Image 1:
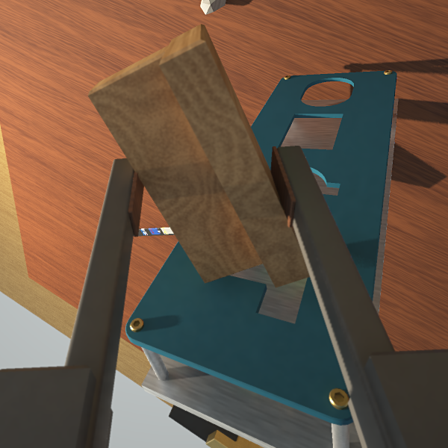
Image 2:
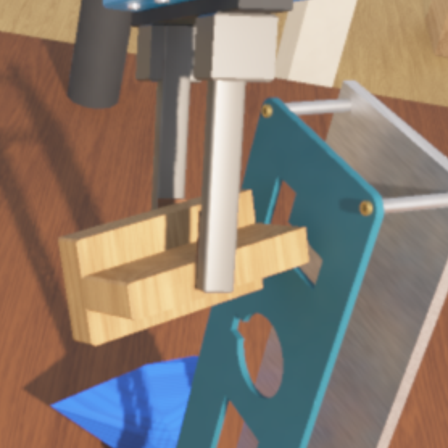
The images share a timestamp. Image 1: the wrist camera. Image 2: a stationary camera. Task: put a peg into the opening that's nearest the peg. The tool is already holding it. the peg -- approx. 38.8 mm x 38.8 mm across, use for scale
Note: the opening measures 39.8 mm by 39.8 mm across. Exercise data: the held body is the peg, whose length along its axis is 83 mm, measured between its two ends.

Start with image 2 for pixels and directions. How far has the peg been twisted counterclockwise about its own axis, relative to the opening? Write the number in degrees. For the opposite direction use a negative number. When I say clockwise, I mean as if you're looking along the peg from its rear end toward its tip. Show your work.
Across its tip, its midline runs from (265, 192) to (276, 286)
Matched to the opening, that would run from (282, 198) to (260, 279)
So it's rolled about 27° counterclockwise
So: +27
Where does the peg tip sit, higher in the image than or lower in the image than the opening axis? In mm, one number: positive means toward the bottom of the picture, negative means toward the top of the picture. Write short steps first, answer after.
Tip at (270, 240), opening at (291, 245)
Gap along the axis ≈ 9.6 mm
Pushed straight in, it lands at (292, 237)
Its miss has a component of 7.8 px toward the top of the picture
Scale that way ≈ 2.61 px/mm
Offset = 7.8 / 2.61 = 3.0 mm
So: -3.0
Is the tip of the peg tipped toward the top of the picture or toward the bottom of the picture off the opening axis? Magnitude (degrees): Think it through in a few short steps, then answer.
Tip at (270, 240)
50 mm back along its center line: (170, 272)
If it were straight, that would be at (151, 252)
The difference has a component of 21.4 px toward the bottom of the picture
At about 2.74 px/mm, that's 21.4 / 2.74 = 7.8 mm
Its rear end leans asin(7.8 / 50) = 9° that way, so its tip points toward the top of the picture
So: up, 9 degrees
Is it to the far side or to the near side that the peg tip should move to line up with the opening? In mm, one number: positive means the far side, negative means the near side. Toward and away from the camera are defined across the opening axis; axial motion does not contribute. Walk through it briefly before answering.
Image 2: tip at (270, 240), opening at (291, 245)
Image 1: tip at (251, 257), opening at (256, 266)
Let g be the gap along the axis, d the offset away from image 2's camera, and s the offset downward in image 2
s ≈ -3.0 mm
In image 2 it looks 7.2 mm out along the axis: 0.85 g + 0.52 d = 7.2
In image 1 it looks -1.3 mm across the axis (right is positive): 0.98 d - 0.18 s = -1.3
Solving: g = 9.6 mm, d = -1.9 mm
So: +1.9
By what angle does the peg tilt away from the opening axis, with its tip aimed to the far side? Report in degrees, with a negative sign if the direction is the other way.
+12
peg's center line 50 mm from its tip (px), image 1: (194, 150)
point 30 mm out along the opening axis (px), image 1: (245, 211)
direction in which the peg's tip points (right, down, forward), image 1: [0.45, 0.81, 0.37]
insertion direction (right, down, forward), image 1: [0.24, 0.82, 0.52]
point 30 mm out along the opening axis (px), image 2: (221, 253)
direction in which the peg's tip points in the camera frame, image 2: [0.84, -0.24, 0.48]
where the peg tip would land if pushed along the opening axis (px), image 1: (254, 273)
